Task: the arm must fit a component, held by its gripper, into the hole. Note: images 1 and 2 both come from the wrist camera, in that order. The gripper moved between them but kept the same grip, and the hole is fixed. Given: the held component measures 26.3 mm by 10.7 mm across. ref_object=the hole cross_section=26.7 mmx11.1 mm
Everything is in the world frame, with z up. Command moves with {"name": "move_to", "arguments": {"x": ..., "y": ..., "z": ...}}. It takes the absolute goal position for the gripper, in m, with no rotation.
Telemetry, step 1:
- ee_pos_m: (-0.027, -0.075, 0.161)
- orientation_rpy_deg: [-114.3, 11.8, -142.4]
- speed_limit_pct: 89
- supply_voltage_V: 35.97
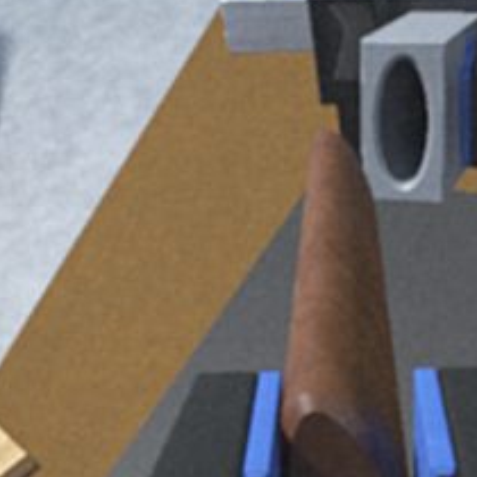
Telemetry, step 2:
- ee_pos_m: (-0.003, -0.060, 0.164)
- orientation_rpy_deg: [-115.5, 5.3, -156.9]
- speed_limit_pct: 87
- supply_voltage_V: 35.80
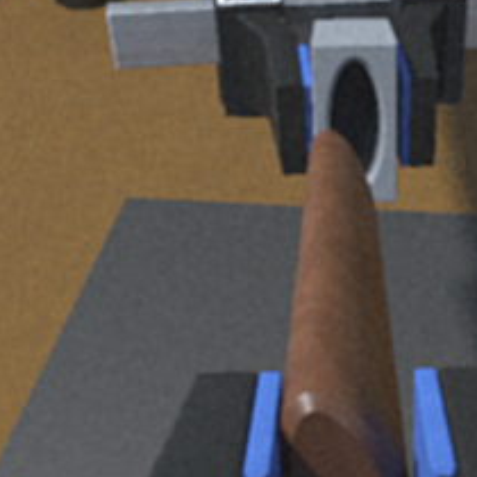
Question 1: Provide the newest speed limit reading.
87%
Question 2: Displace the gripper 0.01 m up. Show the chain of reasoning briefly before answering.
Now at (-0.003, -0.060, 0.164)
Move by (0.000, 0.000, 0.010)
x: -0.003 + 0.000 = -0.003
y: -0.060 + 0.000 = -0.060
z: 0.164 + 0.010 = 0.174
Answer: {"name": "move_to", "arguments": {"x": -0.003, "y": -0.060, "z": 0.174}}
